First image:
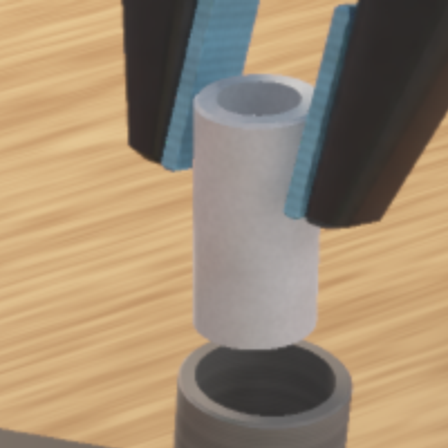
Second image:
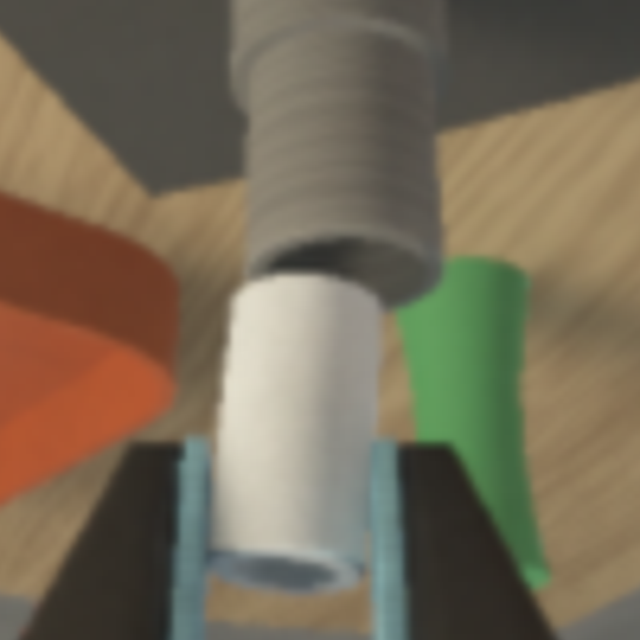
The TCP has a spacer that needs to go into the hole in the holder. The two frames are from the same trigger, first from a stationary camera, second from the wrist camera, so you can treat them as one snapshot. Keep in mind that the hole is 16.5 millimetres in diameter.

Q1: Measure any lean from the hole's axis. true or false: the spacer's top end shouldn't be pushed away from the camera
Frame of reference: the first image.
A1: true
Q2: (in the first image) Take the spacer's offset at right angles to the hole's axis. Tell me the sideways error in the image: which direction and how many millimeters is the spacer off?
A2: Left, 1.8 mm
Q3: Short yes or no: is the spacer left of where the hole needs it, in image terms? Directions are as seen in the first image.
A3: Yes
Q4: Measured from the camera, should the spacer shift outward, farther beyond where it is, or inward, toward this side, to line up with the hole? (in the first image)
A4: Inward
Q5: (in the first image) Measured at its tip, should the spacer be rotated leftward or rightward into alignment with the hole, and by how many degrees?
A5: Leftward, 3°
